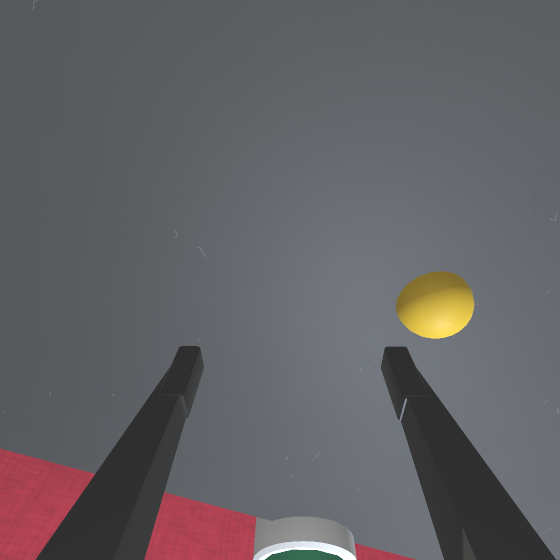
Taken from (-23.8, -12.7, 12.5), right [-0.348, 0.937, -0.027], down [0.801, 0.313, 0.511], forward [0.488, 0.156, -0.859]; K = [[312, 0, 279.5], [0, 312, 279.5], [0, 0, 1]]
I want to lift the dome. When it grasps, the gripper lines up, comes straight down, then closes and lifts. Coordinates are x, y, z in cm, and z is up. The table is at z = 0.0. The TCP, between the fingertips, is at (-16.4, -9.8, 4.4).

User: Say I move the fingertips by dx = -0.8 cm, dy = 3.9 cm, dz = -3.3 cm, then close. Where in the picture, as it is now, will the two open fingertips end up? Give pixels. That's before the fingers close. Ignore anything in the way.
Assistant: (309, 316) and (451, 316)

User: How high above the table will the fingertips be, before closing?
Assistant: 1.2 cm

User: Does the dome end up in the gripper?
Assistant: No.

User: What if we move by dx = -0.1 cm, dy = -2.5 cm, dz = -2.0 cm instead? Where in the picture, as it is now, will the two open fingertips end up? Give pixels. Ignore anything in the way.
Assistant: (154, 301) and (313, 300)

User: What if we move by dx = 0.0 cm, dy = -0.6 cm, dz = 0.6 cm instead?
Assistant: (180, 364) and (370, 364)
